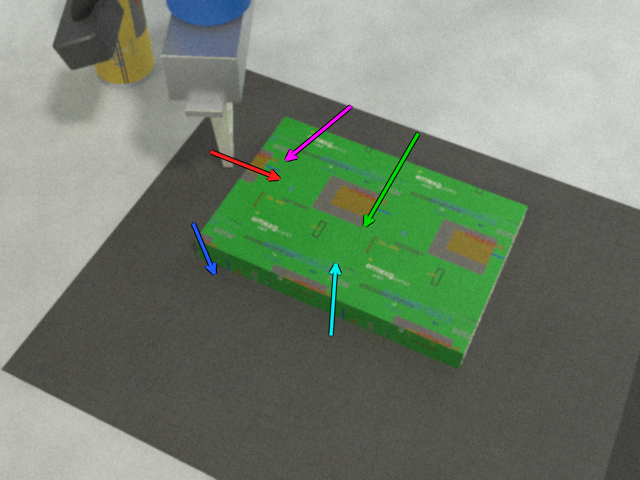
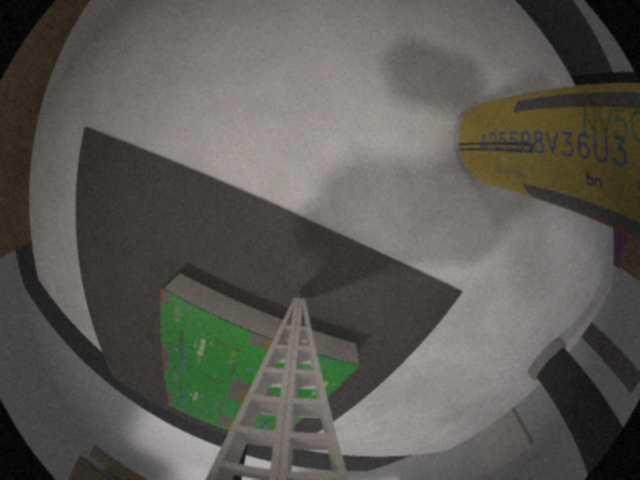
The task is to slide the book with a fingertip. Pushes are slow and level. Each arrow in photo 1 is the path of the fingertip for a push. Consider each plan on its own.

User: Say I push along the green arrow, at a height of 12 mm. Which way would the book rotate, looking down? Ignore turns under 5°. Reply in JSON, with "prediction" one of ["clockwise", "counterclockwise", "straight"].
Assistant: {"prediction": "straight"}

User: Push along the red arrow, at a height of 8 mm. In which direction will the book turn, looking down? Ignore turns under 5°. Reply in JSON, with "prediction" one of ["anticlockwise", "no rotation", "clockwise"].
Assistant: {"prediction": "no rotation"}

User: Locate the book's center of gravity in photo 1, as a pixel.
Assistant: [364, 231]
